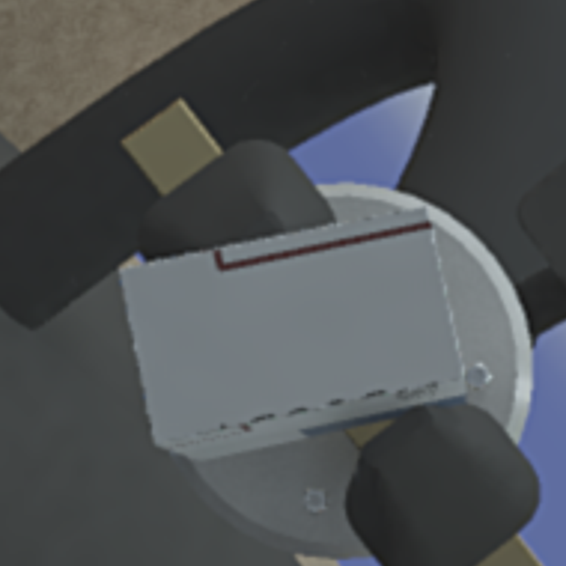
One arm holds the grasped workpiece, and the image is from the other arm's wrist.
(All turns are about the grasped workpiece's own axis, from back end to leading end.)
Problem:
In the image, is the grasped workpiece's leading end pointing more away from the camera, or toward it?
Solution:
Toward
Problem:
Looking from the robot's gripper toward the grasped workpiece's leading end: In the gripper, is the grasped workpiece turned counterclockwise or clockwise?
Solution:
Counterclockwise
